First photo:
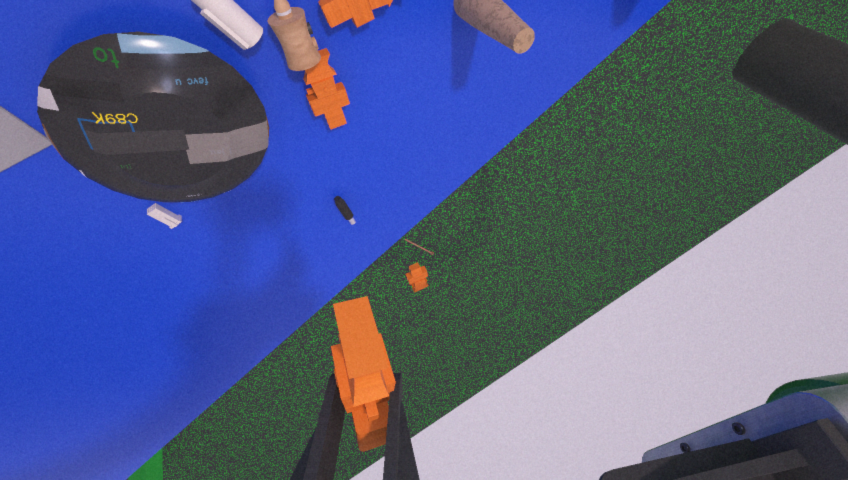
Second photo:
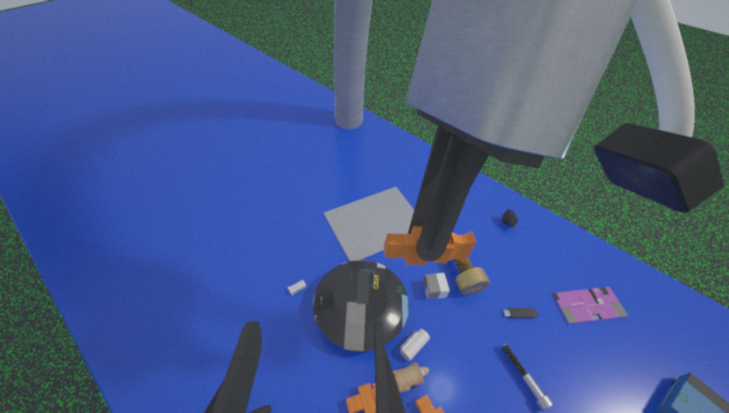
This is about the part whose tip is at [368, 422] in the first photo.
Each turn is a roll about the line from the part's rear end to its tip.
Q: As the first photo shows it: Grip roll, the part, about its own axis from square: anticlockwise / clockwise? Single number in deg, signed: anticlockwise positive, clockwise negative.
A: 19
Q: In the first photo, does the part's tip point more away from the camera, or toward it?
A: Away
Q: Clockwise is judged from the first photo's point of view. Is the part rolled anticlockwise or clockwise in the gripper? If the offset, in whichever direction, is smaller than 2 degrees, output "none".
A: Anticlockwise
